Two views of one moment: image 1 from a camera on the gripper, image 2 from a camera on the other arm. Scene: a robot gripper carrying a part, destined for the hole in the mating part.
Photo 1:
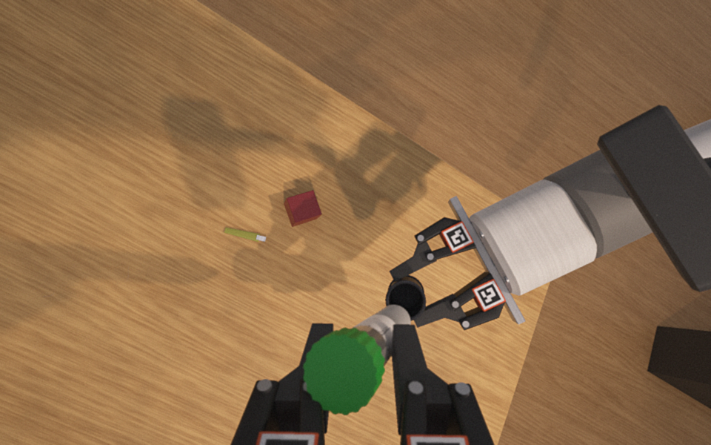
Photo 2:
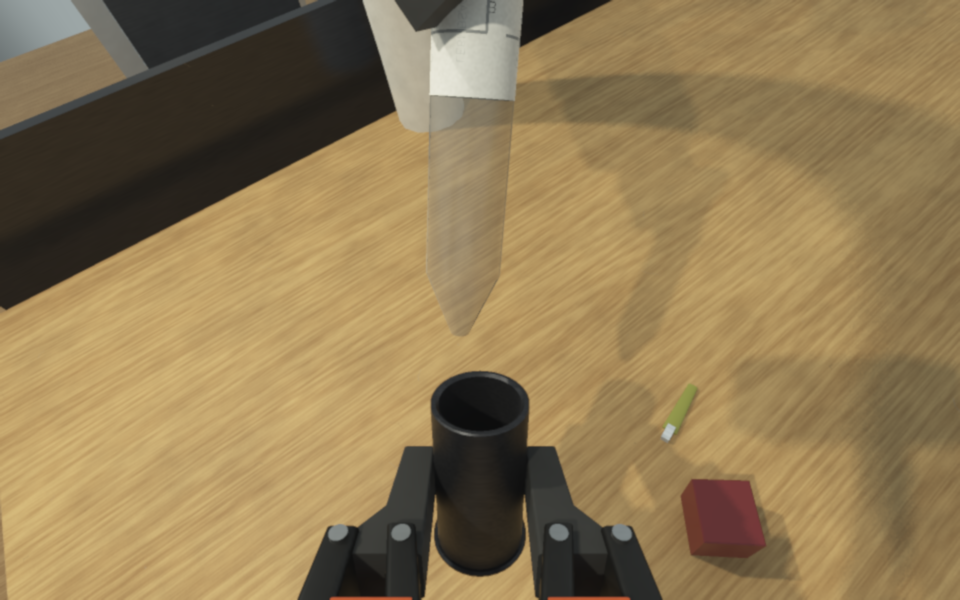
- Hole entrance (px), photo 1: (405, 300)
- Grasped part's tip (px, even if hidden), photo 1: (398, 317)
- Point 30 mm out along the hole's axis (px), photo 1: (405, 306)
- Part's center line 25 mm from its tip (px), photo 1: (391, 323)
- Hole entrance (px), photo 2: (480, 399)
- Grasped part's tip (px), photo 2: (459, 332)
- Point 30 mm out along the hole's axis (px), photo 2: (480, 304)
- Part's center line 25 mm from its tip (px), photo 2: (464, 244)
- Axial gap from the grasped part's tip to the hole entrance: 17 mm
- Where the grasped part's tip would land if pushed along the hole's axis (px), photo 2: (461, 382)
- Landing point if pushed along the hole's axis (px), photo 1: (399, 313)
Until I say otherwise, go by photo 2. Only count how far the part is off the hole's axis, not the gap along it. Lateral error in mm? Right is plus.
-5 mm
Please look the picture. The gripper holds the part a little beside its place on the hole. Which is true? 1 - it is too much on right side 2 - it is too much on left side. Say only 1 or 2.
2
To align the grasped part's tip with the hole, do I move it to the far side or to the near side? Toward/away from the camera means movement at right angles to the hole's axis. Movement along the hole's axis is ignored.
Near side
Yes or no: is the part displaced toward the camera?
No
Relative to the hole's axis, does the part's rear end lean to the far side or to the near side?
Far side
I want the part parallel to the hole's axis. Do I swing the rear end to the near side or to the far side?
Near side
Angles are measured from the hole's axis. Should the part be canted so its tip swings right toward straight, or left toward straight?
Right
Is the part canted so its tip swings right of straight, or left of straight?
Left
